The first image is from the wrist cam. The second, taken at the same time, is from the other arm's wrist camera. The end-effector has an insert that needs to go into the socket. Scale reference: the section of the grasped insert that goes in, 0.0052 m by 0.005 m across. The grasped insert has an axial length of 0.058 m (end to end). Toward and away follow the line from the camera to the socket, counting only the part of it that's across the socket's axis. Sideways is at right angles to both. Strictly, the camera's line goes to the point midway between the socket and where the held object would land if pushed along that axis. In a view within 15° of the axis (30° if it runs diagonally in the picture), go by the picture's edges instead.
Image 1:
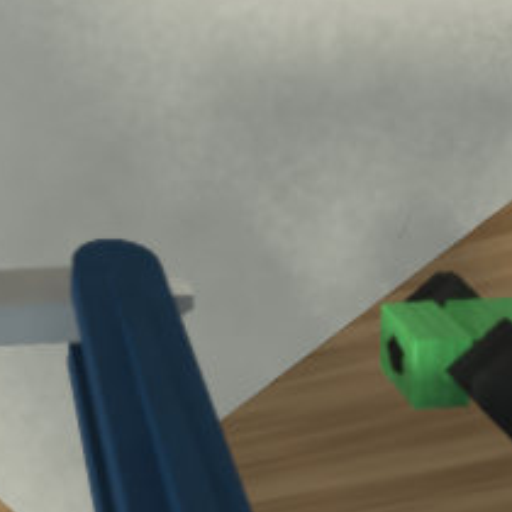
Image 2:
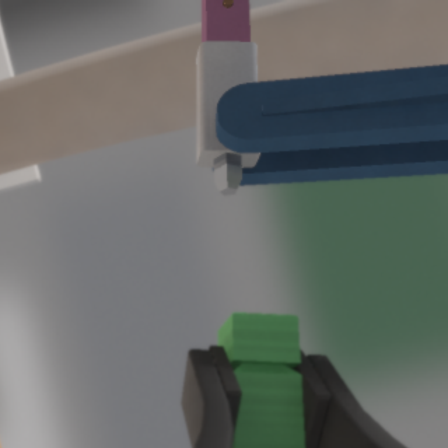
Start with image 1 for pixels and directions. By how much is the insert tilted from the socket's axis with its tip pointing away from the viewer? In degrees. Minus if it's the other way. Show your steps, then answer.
If it were straight, the insert would be seen about 76° from end-on
It's seen about 76° from end-on
Its tail end leans 76 - 76 = 0°
Answer: 0
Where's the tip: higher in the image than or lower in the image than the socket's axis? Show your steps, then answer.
Tip at (191, 296), socket at (395, 355)
Gap along the axis ≈ 28.8 mm
Pushed straight in, it lands at (391, 287)
Its miss has a component of 68.7 px toward the top of the picture
Scale that way ≈ 7.59 px/mm
Offset = 68.7 / 7.59 = 9.1 mm
Answer: Higher
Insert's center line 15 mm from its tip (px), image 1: (86, 302)
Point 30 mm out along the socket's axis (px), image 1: (186, 365)
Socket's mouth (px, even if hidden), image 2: (256, 321)
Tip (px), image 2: (228, 191)
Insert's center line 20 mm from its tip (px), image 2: (226, 101)
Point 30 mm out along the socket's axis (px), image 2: (251, 161)
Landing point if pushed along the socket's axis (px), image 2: (231, 336)
